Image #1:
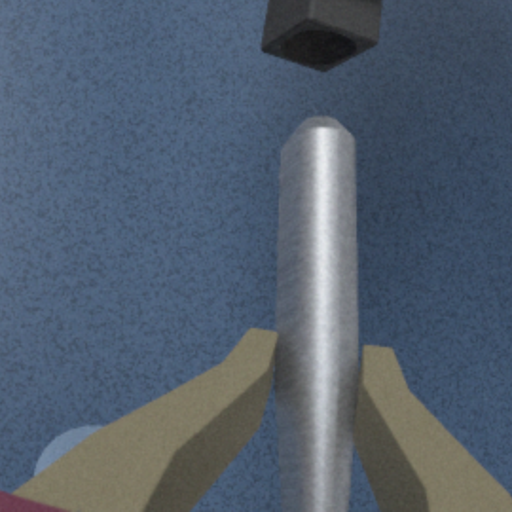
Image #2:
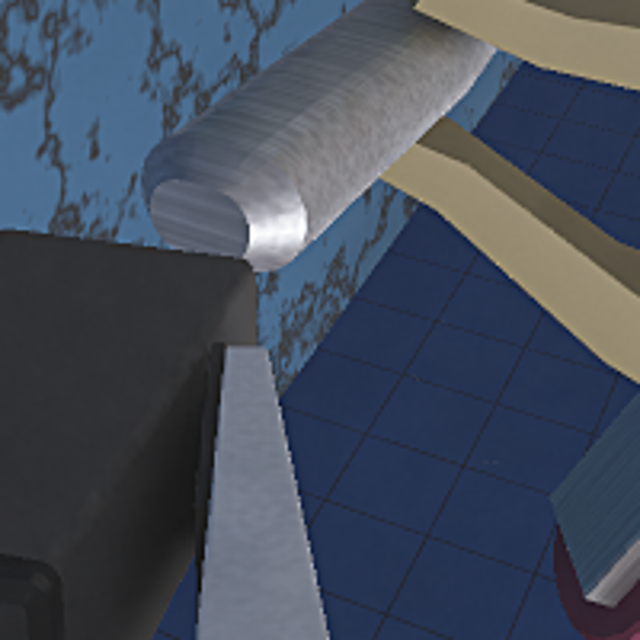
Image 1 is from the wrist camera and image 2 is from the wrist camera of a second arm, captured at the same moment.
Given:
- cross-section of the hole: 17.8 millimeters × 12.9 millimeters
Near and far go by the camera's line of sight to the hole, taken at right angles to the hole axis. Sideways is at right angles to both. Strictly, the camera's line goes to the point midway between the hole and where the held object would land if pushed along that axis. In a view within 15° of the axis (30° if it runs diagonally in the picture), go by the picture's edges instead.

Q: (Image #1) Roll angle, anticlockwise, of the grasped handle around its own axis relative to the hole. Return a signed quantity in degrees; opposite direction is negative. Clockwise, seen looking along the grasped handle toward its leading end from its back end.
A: +5

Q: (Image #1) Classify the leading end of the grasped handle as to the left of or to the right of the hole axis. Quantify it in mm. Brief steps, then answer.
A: Leading end at (317, 128), hole at (317, 48)
Gap along the axis ≈ 16.2 mm
Pushed straight in, it lands at (327, 50)
Its miss has a component of 10.5 px to the right
Scale that way ≈ 5.09 px/mm
Offset = 10.5 / 5.09 = 2.1 mm
=> right, 2.1 mm

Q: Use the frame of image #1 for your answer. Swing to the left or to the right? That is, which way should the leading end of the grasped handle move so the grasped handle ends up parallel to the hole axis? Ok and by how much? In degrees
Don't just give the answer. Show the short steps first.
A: Leading end at (317, 128)
50 mm back along its center line: (315, 393)
If it were straight, that would be at (283, 394)
The difference has a component of 31.0 px to the right
At about 5.93 px/mm, that's 31.0 / 5.93 = 5.2 mm
Its back end leans asin(5.2 / 50) = 6° that way, so its leading end points to the left
=> right, 6°

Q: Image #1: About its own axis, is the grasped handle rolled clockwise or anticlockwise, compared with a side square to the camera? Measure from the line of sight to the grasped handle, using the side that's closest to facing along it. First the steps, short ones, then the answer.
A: Across its leading end, its midline runs from (300, 124) to (334, 132)
Square to the camera, that would run from (299, 128) to (336, 128)
So it's rolled about 25° clockwise
=> clockwise

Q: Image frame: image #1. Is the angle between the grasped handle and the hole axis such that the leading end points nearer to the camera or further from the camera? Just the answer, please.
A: further

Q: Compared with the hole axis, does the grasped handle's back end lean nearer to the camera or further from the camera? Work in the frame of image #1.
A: nearer

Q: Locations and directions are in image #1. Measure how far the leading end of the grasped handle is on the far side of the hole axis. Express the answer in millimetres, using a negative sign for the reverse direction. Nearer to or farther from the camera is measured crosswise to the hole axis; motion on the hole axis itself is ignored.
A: +0.5

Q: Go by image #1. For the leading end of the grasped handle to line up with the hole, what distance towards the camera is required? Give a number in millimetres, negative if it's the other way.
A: +0.5

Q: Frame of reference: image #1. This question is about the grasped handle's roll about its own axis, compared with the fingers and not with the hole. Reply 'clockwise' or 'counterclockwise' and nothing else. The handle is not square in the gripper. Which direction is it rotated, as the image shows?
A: clockwise

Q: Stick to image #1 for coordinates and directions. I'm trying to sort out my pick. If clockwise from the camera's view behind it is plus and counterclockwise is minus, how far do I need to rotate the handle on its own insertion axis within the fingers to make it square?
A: -24°

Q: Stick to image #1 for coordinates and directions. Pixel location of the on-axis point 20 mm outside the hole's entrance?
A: (304, 145)

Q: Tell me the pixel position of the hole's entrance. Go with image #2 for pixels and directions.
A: (127, 333)

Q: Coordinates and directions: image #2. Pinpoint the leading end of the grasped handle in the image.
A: (199, 221)

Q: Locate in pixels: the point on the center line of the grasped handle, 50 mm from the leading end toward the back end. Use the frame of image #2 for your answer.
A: (415, 45)

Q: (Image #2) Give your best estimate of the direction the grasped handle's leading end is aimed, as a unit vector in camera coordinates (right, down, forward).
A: [-0.44, 0.33, -0.83]

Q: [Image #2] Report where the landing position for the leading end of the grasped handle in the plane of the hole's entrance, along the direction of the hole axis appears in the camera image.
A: (132, 310)

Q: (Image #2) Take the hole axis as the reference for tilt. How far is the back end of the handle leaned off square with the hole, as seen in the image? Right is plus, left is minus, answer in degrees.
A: 9°

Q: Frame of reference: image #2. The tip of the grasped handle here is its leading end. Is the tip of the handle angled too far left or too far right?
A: Too far left

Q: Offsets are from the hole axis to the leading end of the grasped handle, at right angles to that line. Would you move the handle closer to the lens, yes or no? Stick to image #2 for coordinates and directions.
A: No

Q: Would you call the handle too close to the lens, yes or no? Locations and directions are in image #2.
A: Yes
